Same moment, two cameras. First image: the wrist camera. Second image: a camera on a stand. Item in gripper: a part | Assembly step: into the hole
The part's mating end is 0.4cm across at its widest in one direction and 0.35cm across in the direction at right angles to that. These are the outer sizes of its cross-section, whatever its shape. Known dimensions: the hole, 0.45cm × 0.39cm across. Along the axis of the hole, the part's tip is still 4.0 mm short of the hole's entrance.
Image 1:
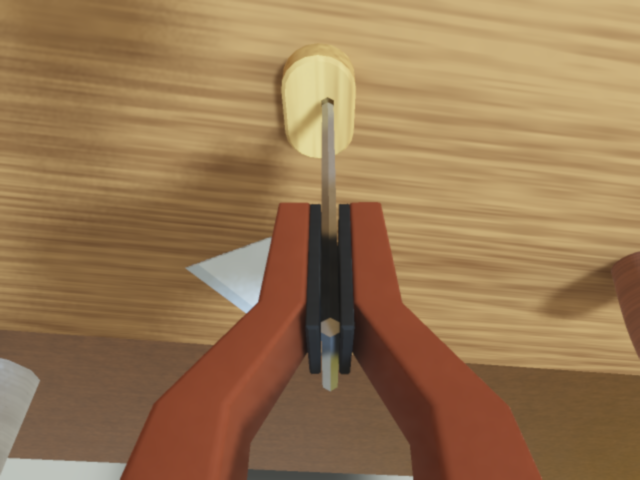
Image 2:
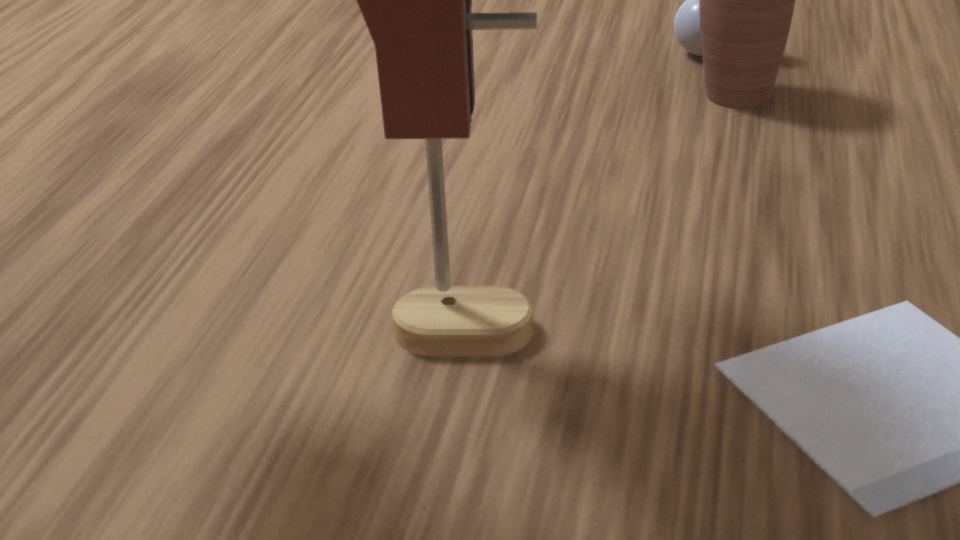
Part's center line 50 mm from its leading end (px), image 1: (329, 238)
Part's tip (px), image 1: (327, 107)

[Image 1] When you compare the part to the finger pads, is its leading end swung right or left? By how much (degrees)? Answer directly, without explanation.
Left, 1°
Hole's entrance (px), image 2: (448, 301)
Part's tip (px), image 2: (443, 288)
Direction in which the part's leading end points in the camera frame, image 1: [0.00, -0.78, 0.63]
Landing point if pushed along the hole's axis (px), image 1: (327, 100)
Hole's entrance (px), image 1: (327, 103)
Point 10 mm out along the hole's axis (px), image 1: (327, 123)
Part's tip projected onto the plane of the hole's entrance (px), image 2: (444, 300)
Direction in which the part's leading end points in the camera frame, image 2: [0.04, 0.85, 0.53]

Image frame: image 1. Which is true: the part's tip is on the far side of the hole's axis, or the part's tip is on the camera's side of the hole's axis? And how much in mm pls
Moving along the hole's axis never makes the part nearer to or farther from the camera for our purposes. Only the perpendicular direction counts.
Camera's side, 1 mm

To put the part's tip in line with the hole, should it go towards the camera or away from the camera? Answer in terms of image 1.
Away

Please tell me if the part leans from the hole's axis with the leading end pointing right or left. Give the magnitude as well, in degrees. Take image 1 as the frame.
Left, 1°
